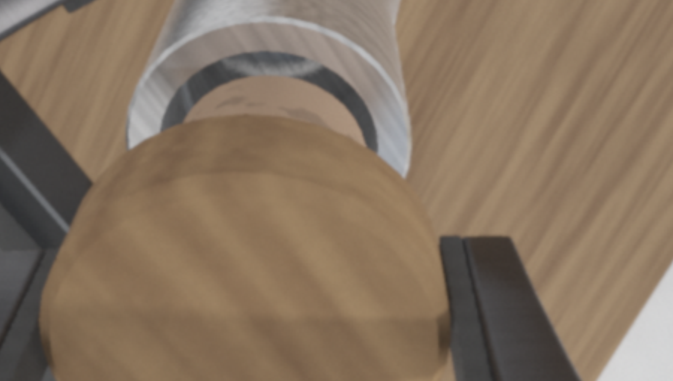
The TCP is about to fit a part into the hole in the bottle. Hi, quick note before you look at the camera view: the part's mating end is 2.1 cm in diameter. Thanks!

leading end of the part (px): x=271, y=160
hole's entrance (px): x=269, y=149
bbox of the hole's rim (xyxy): [159, 51, 377, 236]
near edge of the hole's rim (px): x=281, y=52
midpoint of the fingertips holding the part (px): x=257, y=260
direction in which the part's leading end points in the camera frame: [-0.03, -0.47, 0.88]
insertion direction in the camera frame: [-0.03, -0.47, 0.88]
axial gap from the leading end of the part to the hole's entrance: 1.9 mm
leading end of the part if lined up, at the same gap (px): x=268, y=159
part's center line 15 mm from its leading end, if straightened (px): x=260, y=257
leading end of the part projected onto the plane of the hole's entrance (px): x=272, y=150
